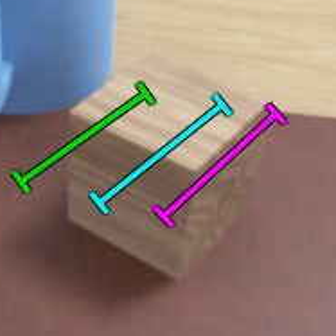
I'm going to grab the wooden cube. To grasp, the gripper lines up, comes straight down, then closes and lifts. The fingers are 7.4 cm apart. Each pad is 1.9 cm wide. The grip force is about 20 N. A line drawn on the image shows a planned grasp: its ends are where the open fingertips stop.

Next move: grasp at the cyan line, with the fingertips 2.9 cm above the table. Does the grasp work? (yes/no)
yes
